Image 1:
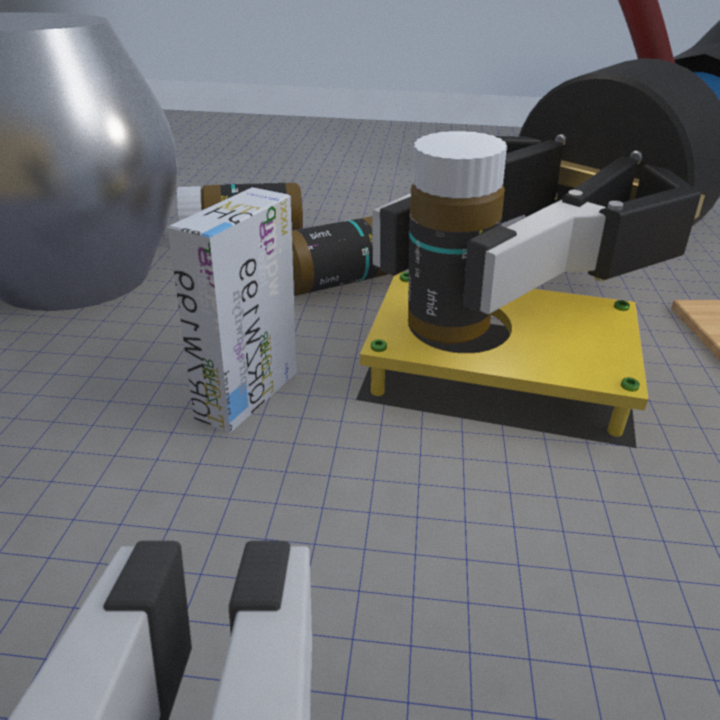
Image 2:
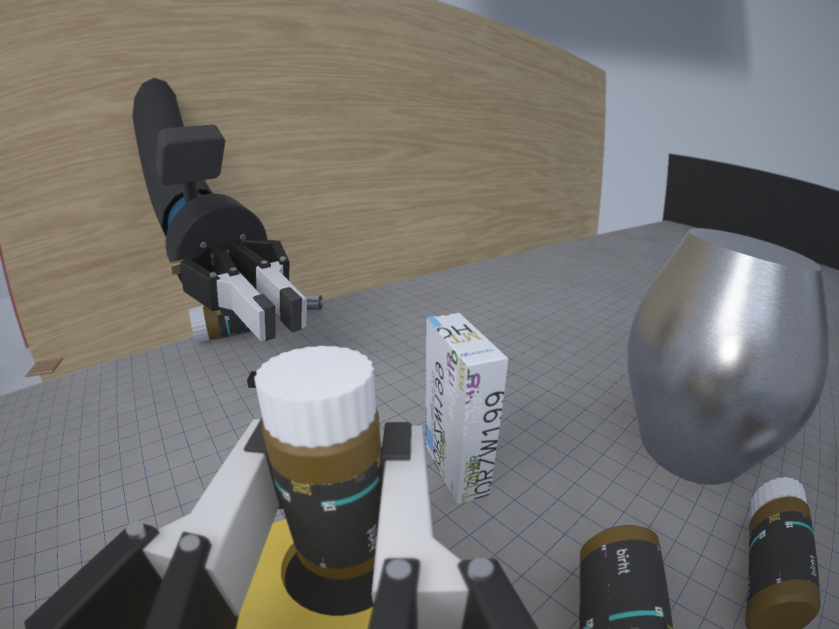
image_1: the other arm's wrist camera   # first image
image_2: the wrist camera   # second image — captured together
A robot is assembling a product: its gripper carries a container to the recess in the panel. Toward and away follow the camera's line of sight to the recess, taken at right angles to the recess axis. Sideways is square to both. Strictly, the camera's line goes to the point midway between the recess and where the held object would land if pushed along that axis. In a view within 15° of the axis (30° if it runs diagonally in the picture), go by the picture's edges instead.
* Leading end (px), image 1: (448, 324)
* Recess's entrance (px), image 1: (459, 322)
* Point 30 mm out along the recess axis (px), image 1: (467, 251)
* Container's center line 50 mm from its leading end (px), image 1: (456, 193)
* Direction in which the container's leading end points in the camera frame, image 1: [0.02, 0.82, 0.57]
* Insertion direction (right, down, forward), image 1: [0.00, 0.80, 0.60]
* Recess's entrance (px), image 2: (340, 565)
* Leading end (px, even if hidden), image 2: (342, 546)
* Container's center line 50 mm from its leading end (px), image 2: (321, 425)
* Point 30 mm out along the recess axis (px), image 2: (321, 502)
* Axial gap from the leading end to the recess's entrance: 2 mm
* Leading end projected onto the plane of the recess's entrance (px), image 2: (343, 550)
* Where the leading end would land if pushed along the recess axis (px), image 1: (447, 329)
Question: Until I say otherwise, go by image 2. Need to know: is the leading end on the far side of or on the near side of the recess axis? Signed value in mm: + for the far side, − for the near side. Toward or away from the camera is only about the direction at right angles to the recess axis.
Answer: 6
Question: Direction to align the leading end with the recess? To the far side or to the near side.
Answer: Near side
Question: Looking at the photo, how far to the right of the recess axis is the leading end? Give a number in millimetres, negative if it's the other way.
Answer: 3
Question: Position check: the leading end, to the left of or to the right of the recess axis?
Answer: Right
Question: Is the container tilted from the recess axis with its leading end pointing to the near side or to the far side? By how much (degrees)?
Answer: Far side, 1°
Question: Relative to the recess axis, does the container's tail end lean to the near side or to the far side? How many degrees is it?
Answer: Near side, 1°
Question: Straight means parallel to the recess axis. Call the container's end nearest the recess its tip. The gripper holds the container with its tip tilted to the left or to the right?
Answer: The tip is tilted to the left.
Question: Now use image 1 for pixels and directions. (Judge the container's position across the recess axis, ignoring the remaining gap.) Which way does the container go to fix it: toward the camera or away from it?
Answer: Away from the camera, 5 mm.
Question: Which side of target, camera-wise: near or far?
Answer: Near.
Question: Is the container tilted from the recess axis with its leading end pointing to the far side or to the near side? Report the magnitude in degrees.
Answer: Near side, 2°
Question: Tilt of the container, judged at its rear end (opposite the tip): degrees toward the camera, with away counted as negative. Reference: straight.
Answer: -2°
